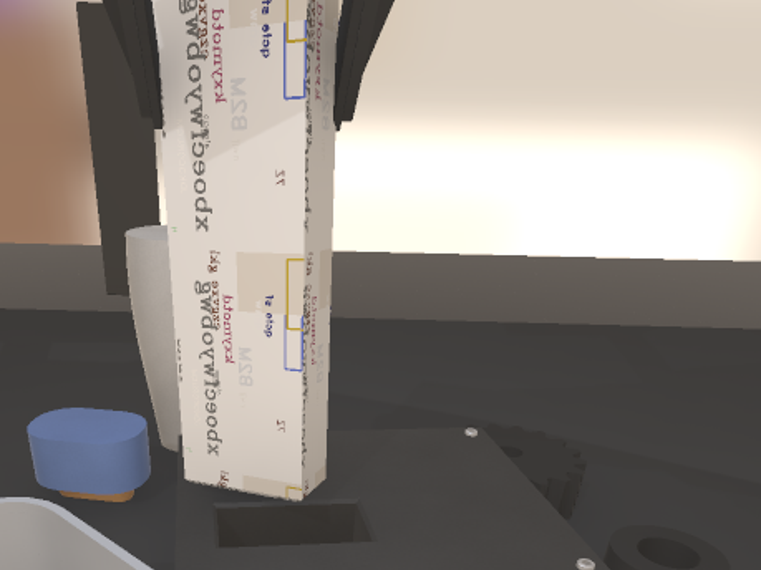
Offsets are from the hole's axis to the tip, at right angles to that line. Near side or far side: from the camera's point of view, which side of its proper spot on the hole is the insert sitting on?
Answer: Far side
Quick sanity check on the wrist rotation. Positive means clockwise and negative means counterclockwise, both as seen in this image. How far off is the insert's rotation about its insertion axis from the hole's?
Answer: 32°
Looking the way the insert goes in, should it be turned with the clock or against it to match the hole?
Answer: Against it
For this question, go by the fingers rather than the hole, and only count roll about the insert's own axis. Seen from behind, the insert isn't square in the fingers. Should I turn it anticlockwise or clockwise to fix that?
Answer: anticlockwise
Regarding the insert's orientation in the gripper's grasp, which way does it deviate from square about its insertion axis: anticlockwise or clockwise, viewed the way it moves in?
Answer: Clockwise
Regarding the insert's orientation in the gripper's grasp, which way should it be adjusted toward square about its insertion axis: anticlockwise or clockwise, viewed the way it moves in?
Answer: Anticlockwise
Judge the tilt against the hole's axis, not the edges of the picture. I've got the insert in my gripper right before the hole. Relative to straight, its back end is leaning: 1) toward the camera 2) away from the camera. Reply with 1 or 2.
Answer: 2
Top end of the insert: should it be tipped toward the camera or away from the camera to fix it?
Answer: toward
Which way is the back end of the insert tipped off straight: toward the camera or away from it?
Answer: The back end is tipped away from the camera.
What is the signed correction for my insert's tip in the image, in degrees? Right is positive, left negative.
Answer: -2°
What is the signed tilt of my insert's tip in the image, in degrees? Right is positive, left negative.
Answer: 2°
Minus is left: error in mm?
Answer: -10.0 mm
